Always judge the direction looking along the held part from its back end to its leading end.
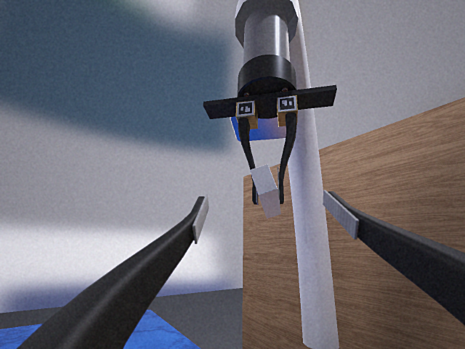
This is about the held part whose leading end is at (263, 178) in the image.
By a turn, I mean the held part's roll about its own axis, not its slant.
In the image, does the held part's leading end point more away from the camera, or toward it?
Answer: toward

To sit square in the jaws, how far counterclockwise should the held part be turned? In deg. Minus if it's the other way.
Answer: +18

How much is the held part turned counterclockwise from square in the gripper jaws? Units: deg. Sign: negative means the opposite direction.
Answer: -18
